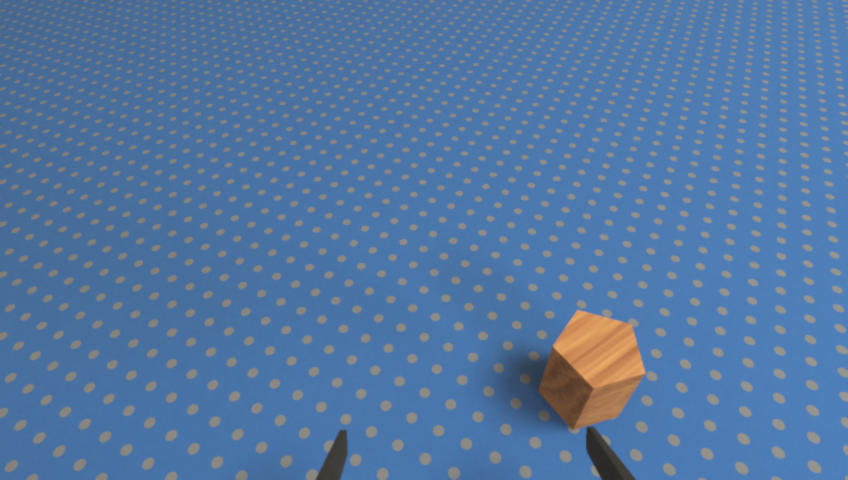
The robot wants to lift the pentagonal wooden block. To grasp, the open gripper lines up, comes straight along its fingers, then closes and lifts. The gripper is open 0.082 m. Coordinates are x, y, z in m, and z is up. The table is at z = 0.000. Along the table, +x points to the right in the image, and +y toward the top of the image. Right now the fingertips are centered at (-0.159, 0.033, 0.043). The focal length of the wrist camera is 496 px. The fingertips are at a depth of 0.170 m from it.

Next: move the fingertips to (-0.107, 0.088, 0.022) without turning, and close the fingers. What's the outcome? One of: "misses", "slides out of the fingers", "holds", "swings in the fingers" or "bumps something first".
holds

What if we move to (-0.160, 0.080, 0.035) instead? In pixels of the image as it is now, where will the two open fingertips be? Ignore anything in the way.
(359, 335) and (554, 331)

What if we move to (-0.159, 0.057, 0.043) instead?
(353, 378) and (572, 374)

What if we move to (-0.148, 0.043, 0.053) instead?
(378, 402) and (619, 398)

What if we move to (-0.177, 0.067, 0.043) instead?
(309, 353) and (519, 350)

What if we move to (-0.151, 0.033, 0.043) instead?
(368, 440) and (608, 437)
